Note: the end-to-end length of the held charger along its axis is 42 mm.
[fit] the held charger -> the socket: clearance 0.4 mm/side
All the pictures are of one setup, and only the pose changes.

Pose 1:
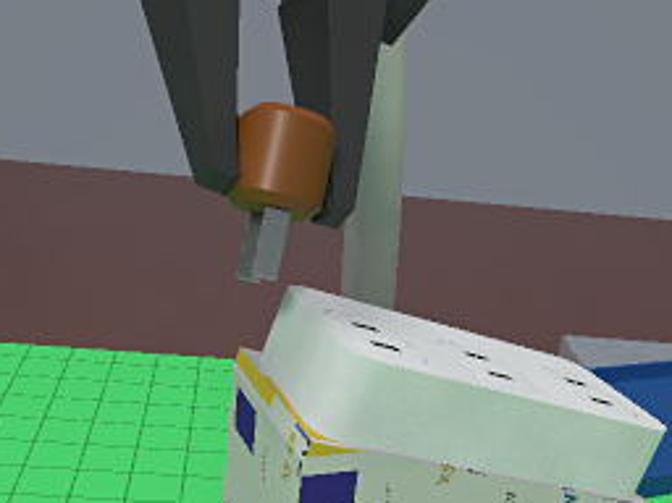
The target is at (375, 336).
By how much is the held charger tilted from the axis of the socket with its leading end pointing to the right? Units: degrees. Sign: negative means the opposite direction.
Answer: +10

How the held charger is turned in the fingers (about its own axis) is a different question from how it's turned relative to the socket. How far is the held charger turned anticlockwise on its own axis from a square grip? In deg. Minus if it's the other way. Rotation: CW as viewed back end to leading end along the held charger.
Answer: -8

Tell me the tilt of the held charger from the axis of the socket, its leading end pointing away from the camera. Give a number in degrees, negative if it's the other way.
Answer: -19
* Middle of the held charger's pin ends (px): (255, 279)
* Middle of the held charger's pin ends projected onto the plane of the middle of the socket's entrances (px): (250, 292)

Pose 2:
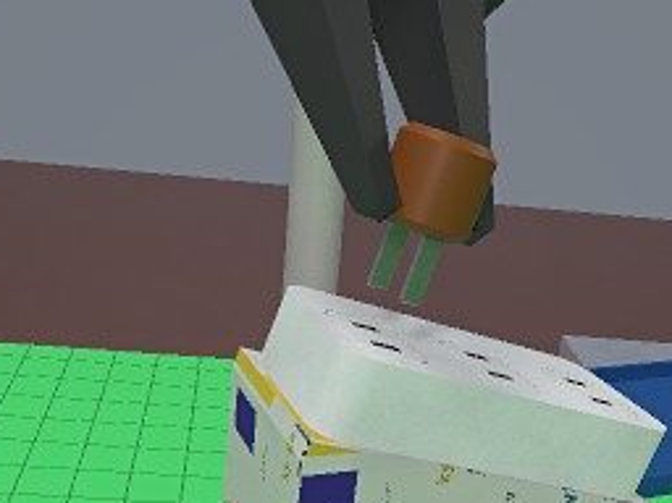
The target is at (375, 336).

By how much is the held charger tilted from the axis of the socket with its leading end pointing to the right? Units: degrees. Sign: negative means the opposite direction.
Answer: +2

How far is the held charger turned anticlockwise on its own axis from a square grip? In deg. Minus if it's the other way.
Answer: +4

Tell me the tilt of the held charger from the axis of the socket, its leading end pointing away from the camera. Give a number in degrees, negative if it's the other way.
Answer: -4
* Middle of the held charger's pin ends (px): (392, 295)
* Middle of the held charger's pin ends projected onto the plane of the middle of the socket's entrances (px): (375, 336)

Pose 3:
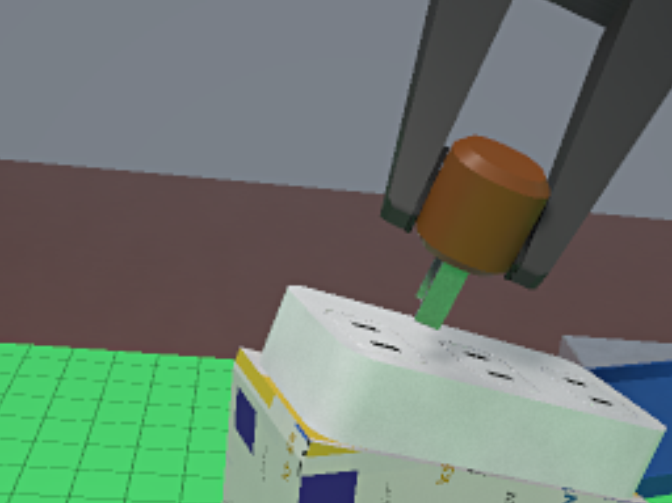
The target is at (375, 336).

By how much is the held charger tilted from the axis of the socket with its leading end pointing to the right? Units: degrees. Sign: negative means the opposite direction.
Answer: -4

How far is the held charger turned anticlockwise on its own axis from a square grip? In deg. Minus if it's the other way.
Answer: +6

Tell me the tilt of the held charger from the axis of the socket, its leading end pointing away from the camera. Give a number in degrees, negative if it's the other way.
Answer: +13
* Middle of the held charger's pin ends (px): (426, 313)
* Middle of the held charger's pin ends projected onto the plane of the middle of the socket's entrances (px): (404, 363)

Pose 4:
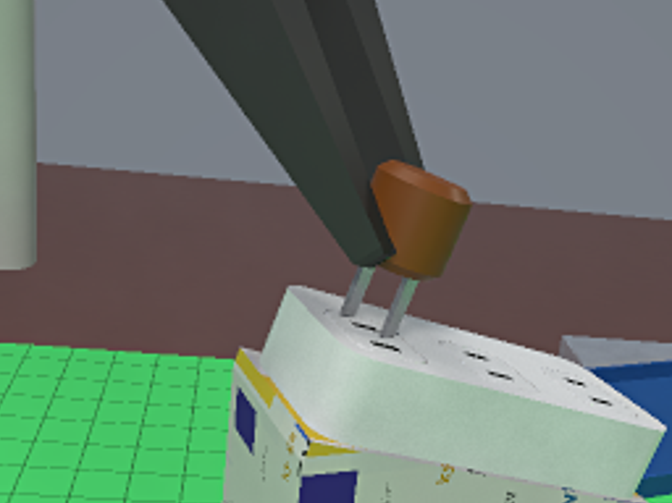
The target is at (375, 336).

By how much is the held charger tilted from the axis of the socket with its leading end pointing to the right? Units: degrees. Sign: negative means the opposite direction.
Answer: 0

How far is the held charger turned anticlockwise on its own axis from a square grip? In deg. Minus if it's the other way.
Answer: 0

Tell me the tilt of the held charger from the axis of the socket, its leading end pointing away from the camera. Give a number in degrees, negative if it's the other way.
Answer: 0
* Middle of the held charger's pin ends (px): (366, 326)
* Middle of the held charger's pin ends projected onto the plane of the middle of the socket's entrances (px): (366, 326)
